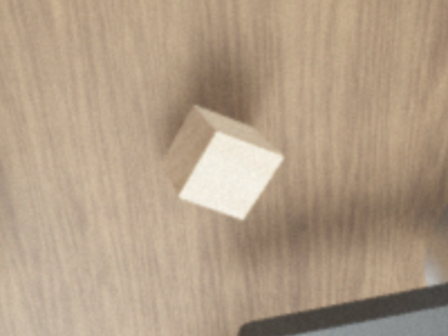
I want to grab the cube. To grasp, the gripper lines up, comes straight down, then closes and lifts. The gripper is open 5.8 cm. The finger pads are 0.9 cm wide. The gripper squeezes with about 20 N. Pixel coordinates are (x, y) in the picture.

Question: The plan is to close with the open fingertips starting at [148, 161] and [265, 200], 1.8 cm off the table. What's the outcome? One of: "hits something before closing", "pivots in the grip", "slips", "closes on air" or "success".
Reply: success
